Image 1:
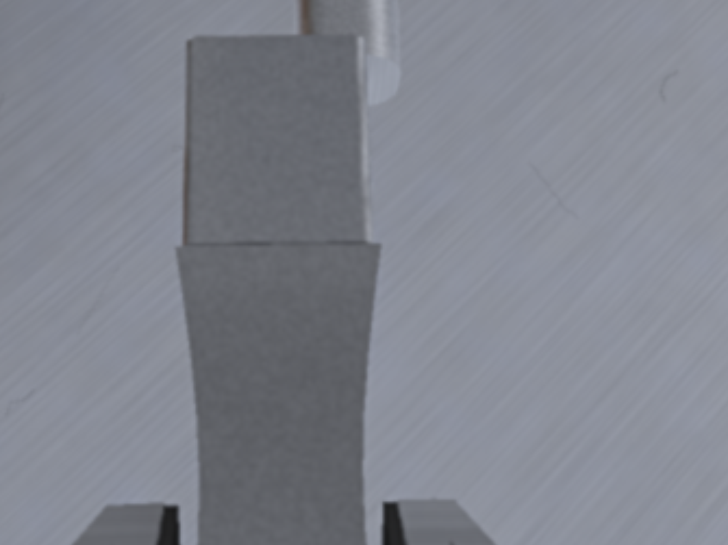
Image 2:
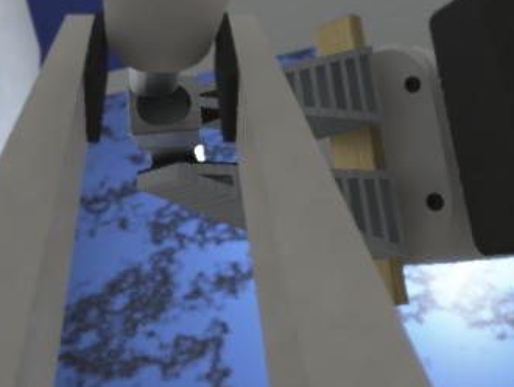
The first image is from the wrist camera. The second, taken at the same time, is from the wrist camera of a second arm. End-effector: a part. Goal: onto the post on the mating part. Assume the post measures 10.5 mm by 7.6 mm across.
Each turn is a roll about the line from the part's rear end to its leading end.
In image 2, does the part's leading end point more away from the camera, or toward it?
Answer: Toward
